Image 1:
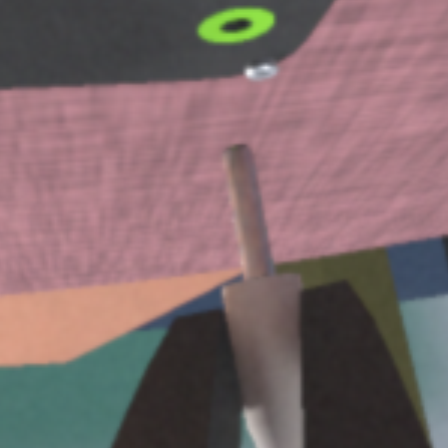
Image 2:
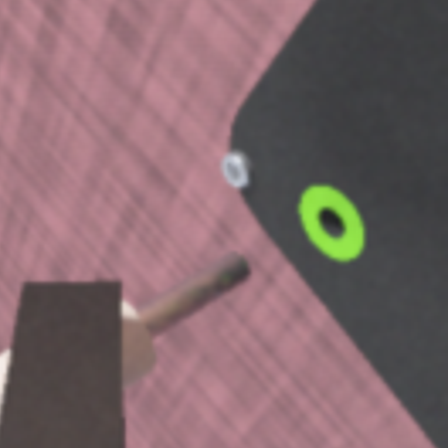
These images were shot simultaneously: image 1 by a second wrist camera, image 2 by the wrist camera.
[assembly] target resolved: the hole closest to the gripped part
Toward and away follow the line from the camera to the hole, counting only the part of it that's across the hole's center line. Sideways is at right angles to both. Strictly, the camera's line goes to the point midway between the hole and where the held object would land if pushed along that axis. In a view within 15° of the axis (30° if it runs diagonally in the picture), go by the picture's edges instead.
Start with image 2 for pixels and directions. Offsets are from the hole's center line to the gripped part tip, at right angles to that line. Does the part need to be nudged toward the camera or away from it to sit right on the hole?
Away from it
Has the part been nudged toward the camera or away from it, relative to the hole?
Toward it
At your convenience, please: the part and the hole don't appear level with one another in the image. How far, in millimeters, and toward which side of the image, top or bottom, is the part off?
Toward the top, 1.9 mm
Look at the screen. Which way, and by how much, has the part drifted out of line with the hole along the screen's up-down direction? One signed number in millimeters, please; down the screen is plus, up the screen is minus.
-1.9 mm
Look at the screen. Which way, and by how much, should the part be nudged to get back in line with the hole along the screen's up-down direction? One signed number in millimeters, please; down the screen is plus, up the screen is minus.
+1.9 mm
